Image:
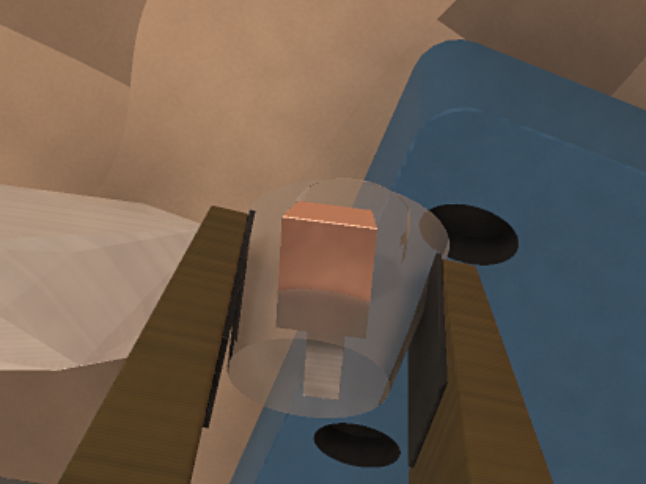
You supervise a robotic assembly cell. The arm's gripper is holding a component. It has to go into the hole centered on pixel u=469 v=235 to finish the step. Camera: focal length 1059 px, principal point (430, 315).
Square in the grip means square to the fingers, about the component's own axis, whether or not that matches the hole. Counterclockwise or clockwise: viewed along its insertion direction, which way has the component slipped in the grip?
It has slipped counterclockwise in the grip.
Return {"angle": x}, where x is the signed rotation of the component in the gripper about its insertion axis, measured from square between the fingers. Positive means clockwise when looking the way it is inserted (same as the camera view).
{"angle": -9}
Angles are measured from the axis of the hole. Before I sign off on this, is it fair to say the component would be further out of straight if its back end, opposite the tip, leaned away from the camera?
No
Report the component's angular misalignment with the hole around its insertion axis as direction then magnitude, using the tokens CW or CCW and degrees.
CCW 16
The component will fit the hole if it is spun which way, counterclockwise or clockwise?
clockwise
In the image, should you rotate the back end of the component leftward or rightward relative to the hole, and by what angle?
Rightward, 4°
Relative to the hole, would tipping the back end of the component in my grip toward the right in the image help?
Yes
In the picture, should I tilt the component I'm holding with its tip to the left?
Yes
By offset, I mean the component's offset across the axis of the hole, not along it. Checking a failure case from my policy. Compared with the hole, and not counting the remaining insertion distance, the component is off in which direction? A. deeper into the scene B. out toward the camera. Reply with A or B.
B
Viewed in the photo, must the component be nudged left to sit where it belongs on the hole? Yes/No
No
